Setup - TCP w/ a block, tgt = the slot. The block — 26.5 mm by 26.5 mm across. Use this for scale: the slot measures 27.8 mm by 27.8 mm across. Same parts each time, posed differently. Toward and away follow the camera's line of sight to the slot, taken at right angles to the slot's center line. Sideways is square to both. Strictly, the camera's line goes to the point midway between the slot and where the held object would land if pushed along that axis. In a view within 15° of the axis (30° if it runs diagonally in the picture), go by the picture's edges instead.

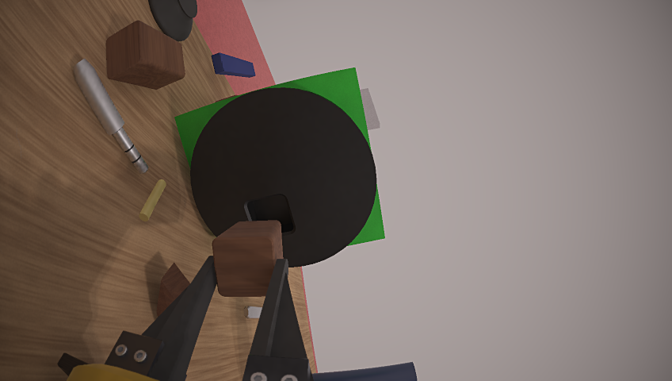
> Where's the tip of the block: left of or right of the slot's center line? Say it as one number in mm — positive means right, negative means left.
0
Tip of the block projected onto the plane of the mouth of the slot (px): (269, 217)
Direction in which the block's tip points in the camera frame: [-0.12, -0.06, 0.99]

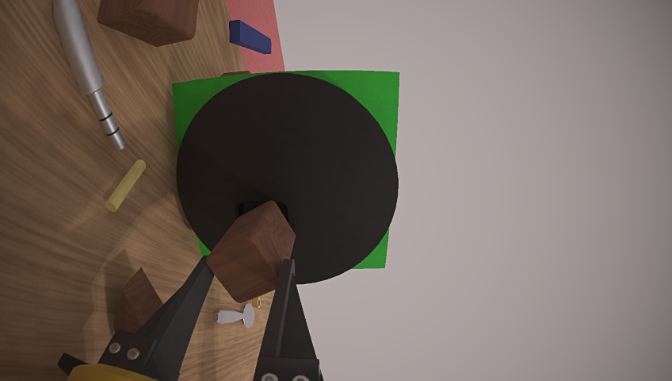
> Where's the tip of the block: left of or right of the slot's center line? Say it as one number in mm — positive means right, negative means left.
2
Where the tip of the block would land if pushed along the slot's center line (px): (266, 226)
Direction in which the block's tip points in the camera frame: [-0.01, -0.30, 0.95]

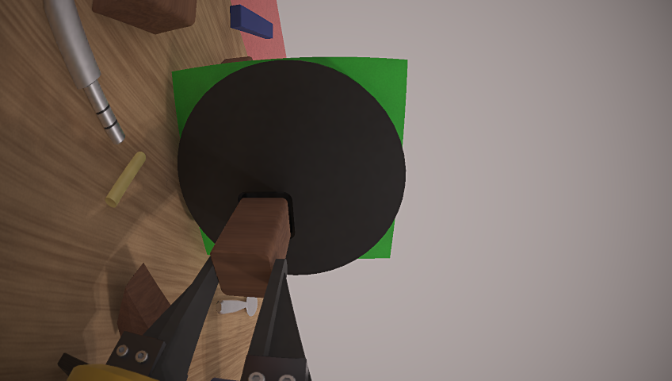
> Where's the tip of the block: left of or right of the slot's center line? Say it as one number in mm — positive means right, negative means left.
0
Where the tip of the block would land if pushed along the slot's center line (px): (266, 216)
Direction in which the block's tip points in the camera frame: [0.00, -0.45, 0.89]
